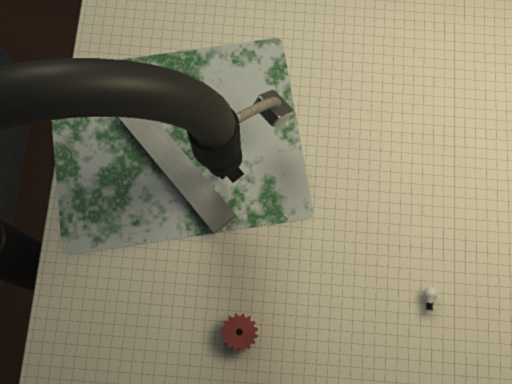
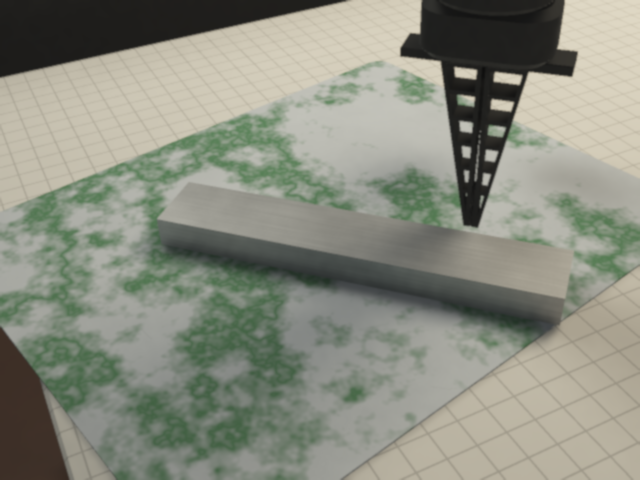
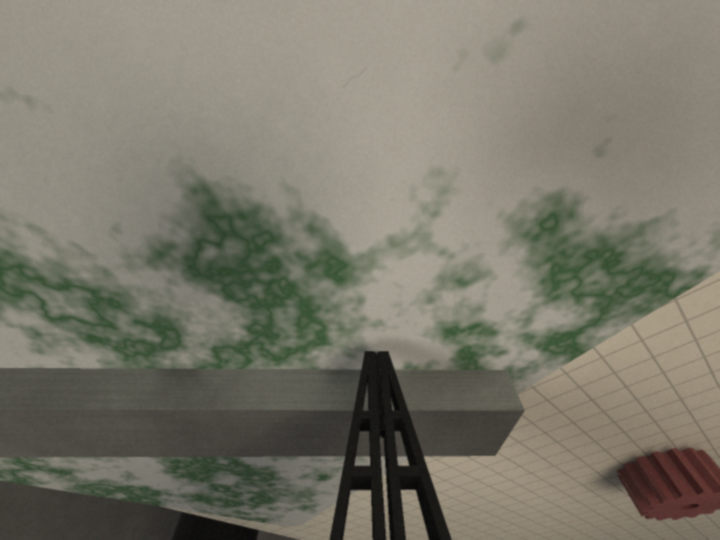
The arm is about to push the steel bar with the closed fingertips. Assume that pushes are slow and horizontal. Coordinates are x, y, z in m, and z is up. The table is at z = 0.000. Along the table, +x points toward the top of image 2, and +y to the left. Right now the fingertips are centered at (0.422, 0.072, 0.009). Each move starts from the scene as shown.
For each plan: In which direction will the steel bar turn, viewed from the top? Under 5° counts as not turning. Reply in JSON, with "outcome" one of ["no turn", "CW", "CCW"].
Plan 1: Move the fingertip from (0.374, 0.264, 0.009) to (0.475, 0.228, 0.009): {"outcome": "CW"}
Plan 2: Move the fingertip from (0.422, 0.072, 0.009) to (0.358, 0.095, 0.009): {"outcome": "CW"}
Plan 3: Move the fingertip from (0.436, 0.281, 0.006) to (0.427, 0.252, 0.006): {"outcome": "no turn"}
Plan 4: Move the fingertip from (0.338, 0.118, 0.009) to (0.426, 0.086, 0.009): {"outcome": "CCW"}
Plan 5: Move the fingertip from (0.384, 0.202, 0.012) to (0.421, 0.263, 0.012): {"outcome": "no turn"}
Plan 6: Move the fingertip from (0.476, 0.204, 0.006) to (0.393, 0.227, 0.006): {"outcome": "CCW"}
